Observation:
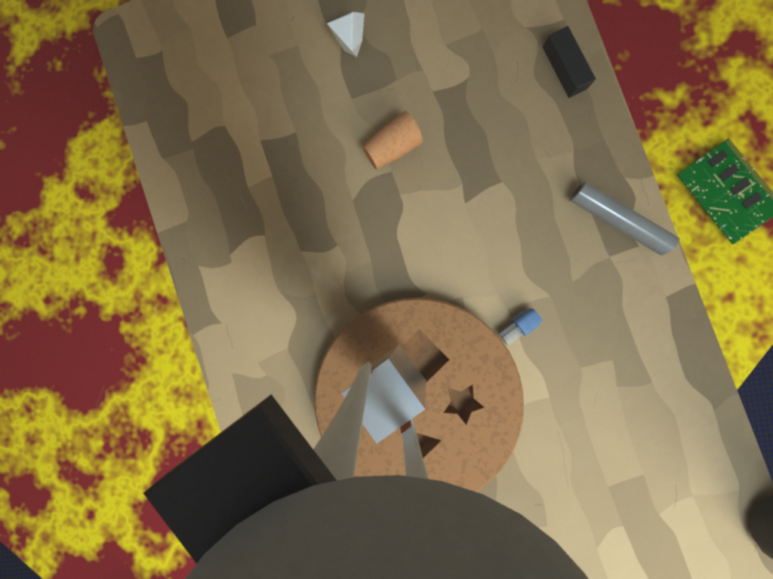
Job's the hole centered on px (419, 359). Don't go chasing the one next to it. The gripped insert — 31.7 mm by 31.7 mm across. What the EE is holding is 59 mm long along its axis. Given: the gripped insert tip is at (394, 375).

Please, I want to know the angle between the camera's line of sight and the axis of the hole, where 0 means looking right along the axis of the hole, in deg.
12 deg
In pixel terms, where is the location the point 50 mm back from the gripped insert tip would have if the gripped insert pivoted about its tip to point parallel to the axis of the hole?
(391, 398)
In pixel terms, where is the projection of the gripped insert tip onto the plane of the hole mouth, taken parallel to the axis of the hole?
(395, 367)
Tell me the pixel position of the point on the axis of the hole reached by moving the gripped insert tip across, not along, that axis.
(420, 365)
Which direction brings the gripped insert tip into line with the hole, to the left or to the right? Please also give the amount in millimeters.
Right, 18.5 mm
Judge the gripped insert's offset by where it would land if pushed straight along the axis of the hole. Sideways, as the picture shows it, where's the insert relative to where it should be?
Too far left
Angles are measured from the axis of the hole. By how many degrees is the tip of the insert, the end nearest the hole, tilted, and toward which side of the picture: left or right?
4° to the right
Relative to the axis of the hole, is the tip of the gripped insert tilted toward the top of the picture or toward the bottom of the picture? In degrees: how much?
Down, 1 deg
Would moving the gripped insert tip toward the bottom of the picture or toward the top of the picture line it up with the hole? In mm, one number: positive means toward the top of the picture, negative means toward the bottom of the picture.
7.0
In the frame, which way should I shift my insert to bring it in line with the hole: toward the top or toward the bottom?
top
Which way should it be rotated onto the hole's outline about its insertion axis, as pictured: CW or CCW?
CCW
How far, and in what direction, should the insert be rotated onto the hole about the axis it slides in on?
8 degrees counterclockwise
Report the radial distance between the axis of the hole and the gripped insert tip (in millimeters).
19.8 mm
